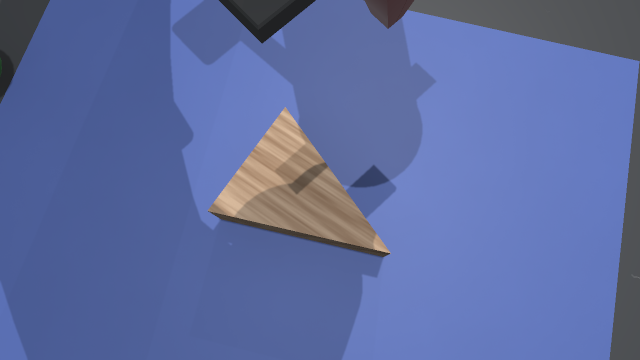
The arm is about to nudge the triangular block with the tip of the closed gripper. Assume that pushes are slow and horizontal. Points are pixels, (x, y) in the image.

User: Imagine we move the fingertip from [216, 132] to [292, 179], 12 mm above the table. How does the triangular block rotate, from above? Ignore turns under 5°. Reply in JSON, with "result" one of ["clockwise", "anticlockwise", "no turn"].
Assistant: {"result": "clockwise"}
